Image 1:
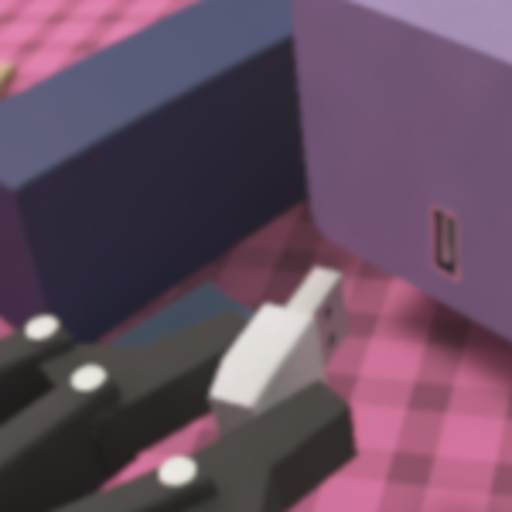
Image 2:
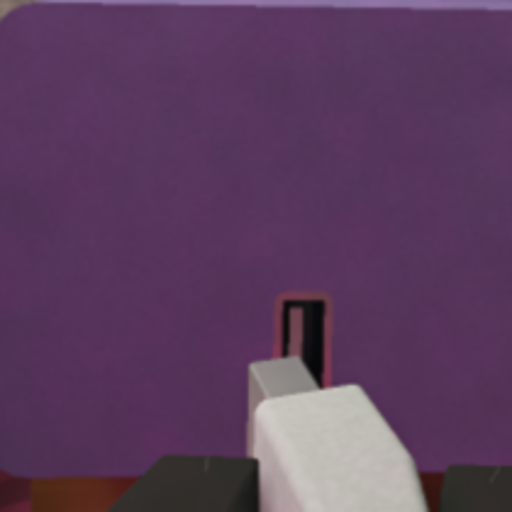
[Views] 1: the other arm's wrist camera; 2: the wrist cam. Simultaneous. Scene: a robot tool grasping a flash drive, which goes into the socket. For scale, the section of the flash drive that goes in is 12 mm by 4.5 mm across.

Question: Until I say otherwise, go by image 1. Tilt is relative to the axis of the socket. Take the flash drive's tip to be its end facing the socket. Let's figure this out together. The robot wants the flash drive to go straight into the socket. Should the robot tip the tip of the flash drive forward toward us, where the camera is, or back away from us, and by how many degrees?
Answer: Forward toward us, 14 degrees.
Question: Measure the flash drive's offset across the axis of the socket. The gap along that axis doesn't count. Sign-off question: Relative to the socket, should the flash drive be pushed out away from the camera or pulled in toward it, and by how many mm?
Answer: Out away from the camera, 3 mm
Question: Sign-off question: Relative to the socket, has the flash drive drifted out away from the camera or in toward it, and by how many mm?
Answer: In toward the camera, 3 mm
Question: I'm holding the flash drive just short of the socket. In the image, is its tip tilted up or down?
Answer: Up
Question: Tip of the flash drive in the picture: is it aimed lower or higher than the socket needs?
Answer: higher
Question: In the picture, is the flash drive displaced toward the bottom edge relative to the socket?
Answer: No
